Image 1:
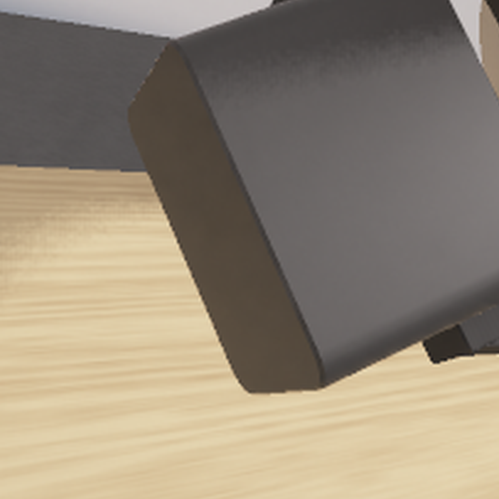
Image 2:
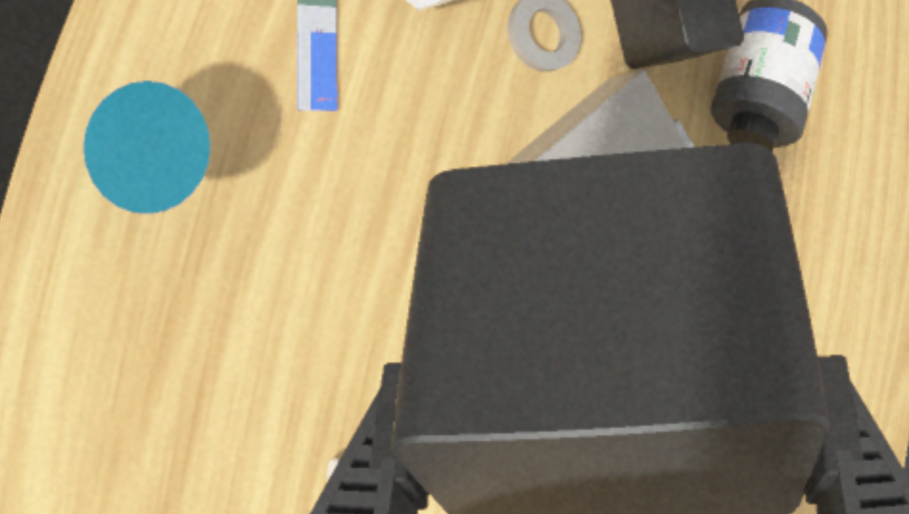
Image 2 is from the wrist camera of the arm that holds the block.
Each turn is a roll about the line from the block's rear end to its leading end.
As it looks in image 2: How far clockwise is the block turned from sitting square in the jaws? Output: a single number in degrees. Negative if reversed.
-5

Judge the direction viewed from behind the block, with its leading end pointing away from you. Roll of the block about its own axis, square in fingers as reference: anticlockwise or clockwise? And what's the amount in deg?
Anticlockwise, 5°
